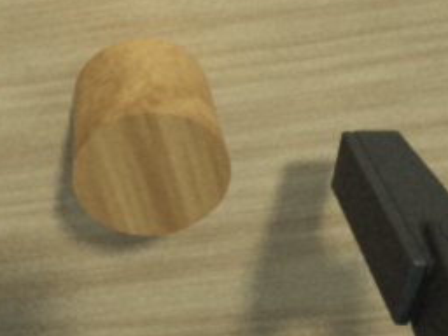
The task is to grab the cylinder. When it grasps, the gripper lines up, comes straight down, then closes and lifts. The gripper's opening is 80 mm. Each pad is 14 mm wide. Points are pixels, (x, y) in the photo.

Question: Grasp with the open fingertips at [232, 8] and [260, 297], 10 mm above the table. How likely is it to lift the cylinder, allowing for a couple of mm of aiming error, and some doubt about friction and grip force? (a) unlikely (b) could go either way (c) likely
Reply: a
